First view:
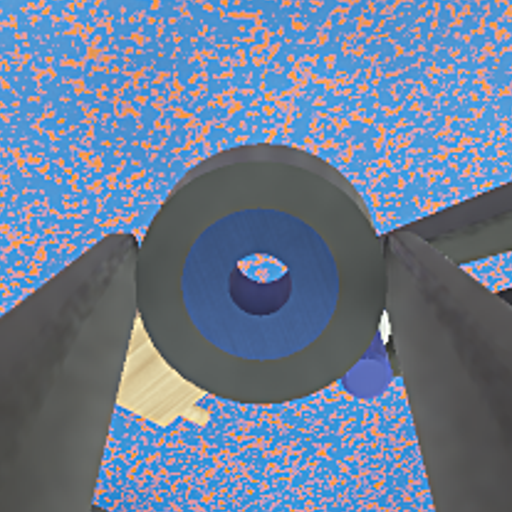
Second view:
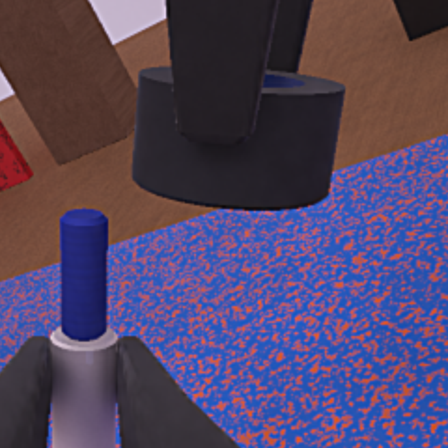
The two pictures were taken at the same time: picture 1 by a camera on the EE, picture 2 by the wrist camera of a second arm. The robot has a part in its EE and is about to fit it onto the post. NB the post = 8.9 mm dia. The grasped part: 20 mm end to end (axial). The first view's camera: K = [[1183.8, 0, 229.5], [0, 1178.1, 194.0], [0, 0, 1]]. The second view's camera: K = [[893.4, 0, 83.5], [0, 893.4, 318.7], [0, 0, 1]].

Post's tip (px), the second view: (83, 213)
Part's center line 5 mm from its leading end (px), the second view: (231, 159)
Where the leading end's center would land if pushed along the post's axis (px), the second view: (227, 201)
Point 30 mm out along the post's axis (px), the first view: (385, 453)
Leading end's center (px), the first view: (264, 254)
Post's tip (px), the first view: (366, 377)
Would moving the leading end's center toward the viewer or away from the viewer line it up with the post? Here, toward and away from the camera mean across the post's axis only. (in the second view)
Toward
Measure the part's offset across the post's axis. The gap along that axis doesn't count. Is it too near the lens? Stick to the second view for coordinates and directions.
No
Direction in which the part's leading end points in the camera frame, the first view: [0.06, -0.18, 0.98]
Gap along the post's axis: 3.1 mm
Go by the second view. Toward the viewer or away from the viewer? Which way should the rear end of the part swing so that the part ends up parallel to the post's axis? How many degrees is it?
Toward, 1.2°
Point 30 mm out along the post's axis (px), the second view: (83, 43)
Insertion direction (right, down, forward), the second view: [0.00, 0.92, 0.39]
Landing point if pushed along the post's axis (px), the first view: (264, 249)
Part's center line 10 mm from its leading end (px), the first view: (262, 268)
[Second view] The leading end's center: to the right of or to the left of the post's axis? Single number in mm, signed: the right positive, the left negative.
26.8
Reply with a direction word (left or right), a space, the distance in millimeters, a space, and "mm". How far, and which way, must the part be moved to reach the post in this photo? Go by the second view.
left 26.8 mm
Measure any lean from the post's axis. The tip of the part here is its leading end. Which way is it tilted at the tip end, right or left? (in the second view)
left
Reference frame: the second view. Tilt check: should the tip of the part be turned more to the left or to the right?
right
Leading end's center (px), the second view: (228, 185)
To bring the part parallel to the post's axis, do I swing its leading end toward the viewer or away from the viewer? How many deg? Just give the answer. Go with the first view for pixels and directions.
Toward, 2.7°
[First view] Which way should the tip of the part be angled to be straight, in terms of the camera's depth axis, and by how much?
Toward the camera, 2.7°
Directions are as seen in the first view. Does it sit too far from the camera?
No.
